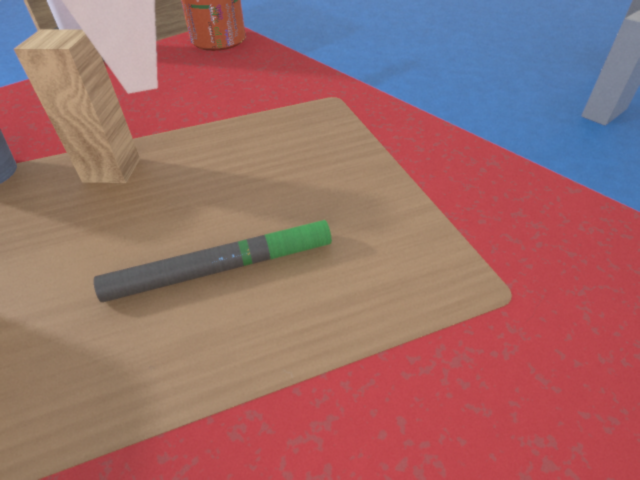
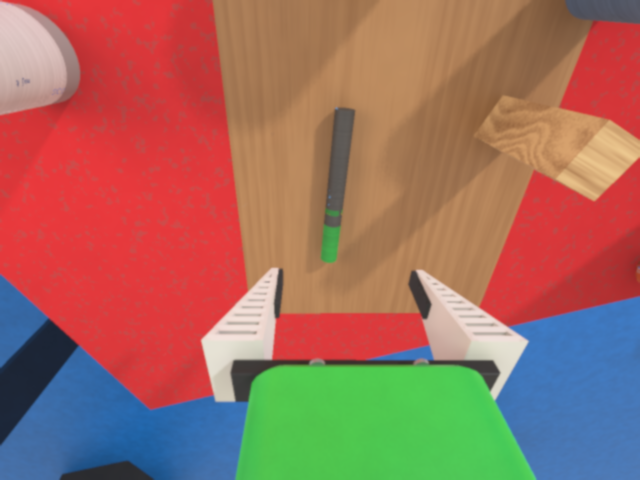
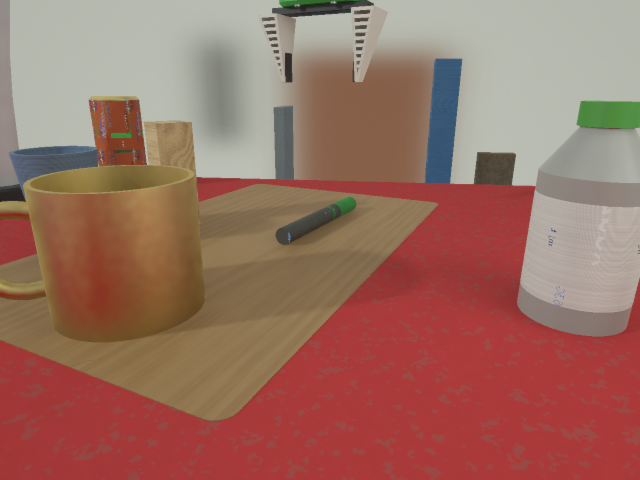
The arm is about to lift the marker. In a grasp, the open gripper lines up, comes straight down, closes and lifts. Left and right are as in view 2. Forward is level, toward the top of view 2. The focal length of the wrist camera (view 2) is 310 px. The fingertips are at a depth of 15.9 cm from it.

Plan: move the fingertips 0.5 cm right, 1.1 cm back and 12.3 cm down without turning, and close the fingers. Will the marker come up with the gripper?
No

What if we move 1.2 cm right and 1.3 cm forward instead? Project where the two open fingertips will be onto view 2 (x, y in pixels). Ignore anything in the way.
(305, 254) and (436, 256)

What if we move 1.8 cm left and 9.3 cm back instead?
(265, 387) and (362, 386)
